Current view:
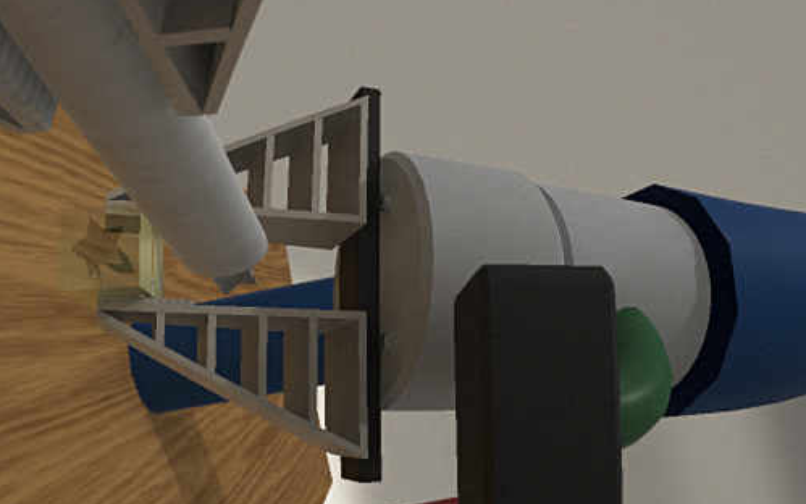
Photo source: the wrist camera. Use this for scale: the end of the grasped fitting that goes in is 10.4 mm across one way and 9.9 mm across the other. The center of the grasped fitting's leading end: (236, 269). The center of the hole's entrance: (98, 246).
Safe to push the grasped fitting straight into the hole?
No. Tilt the grasped fitting's back end 9.4° right and 11.2° down in the image, pivoting on its leading end. Turn it 4.3° counterclockwise, as seen from its back end. Shift the grasped fitting 31.2 mm left and 6.4 mm up in the image. Then push it straight in.
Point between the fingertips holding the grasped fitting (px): (125, 70)
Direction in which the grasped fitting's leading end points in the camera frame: [-0.02, 0.32, 0.95]
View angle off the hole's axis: 22.5°
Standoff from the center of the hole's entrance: 9.9 mm
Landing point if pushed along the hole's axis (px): (242, 280)
